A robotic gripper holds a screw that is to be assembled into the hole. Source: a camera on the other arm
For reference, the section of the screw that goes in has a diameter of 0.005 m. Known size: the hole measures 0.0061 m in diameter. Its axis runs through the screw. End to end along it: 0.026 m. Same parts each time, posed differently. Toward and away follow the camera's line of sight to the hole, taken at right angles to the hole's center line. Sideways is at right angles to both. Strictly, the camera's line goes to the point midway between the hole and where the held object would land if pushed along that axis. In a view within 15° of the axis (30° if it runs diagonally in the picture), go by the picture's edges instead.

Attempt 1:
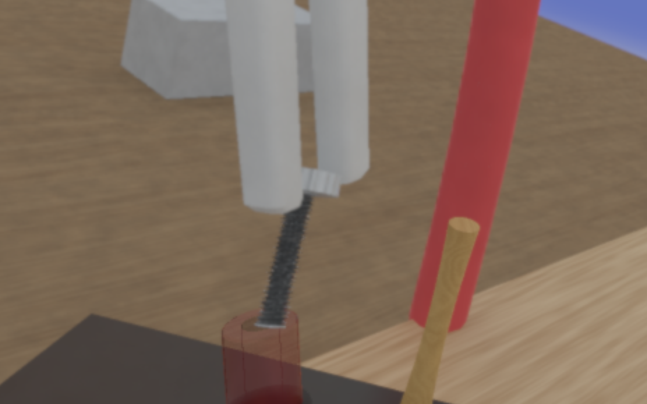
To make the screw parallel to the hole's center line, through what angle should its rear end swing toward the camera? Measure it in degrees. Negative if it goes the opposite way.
21.8

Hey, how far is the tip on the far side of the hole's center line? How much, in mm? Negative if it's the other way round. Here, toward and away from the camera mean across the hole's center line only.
-9.4
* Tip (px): (270, 326)
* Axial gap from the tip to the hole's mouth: 3.5 mm

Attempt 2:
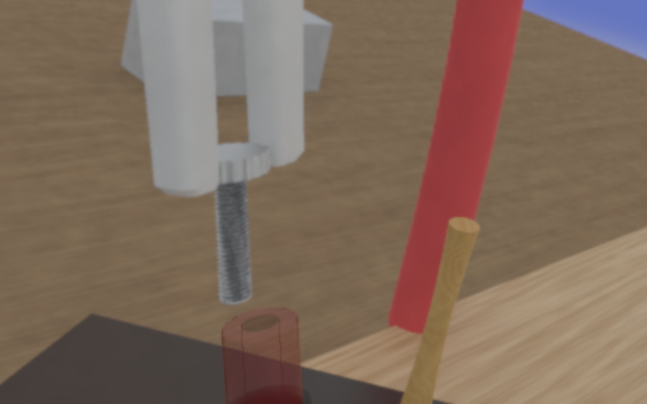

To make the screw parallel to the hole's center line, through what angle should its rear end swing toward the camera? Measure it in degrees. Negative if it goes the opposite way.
0.1

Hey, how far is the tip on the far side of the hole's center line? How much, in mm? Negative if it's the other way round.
-1.8
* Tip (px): (236, 298)
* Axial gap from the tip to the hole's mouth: 6.1 mm
